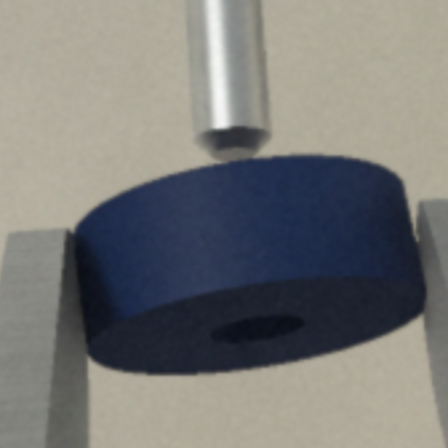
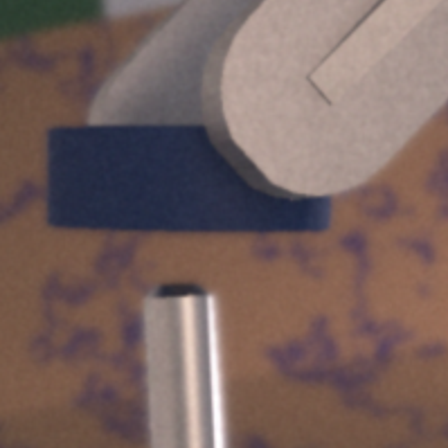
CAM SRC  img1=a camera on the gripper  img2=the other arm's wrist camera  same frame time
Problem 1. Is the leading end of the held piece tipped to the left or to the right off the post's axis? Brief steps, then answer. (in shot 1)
Leading end at (237, 213)
10 mm back along its center line: (260, 346)
If it were straight, that would be at (246, 349)
The difference has a component of 14.1 px to the right
At about 13.85 px/mm, that's 14.1 / 13.85 = 1.0 mm
Its rear end leans asin(1.0 / 10) = 6° that way, so its leading end points to the left
Answer: Left
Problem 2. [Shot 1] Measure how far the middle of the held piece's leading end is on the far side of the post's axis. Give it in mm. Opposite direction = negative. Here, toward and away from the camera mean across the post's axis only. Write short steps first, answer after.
Shot 1: leading end at (237, 213), post at (233, 154)
Shot 2: leading end at (187, 228), post at (177, 283)
Let g be the gap along the axis, d the offset away from shot 1's camera, and s the offset to the right in shot 1
s ≈ 0.0 mm
In shot 1 it looks 4.3 mm out along the axis: 0.96 g + 0.28 d = 4.3
In shot 2 it looks 1.1 mm across the axis (right is positive): -0.93 d + 0.36 s = 1.1
Solving: g = 4.8 mm, d = -1.2 mm
Answer: -1.2
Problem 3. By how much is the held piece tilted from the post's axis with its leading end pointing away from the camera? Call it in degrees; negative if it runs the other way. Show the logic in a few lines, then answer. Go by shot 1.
If it were straight, the held piece would be seen about 75° from end-on
It's seen about 73° from end-on
Its rear end leans 75 - 73 = 2° nearer to the camera, so its leading end points further from the camera
Answer: 2
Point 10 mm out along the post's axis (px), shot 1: (243, 286)
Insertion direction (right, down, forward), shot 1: [-0.02, -0.90, 0.43]
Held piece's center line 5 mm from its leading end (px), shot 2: (188, 171)
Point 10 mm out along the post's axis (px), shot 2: (171, 170)
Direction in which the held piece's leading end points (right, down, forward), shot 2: [-0.01, 1.00, 0.07]
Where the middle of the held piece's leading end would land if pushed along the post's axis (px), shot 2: (189, 282)
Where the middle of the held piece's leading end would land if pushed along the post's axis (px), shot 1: (233, 150)
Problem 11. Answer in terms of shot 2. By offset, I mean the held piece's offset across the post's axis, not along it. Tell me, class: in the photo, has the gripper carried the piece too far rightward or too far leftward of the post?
It has carried it too far rightward.
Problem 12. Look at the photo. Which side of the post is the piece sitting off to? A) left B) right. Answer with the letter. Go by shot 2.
B
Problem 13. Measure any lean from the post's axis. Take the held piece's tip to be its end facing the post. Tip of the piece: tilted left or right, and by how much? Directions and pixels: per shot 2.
Left by 4°
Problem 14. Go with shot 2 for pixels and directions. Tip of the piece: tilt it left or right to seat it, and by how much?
Right by 4°
